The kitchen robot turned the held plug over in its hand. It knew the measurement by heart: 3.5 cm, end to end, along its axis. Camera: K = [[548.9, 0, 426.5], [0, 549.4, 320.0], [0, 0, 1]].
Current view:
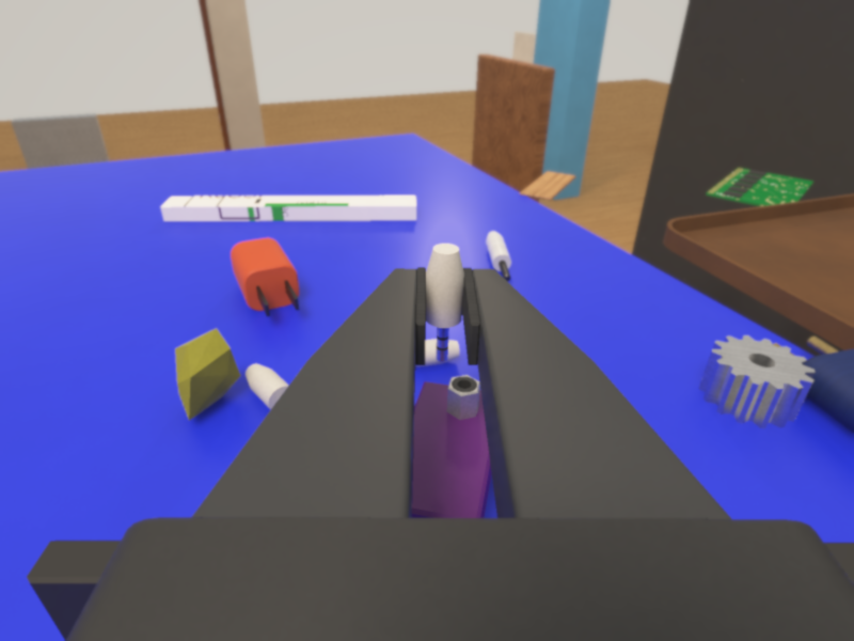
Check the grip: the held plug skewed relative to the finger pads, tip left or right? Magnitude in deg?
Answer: 0°
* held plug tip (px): [441, 359]
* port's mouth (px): [464, 384]
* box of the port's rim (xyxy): [457, 379, 471, 388]
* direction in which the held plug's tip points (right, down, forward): [-0.02, 0.85, 0.52]
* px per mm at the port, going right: 3.4
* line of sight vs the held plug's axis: 55°
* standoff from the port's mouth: 8.2 mm
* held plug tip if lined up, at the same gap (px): [465, 361]
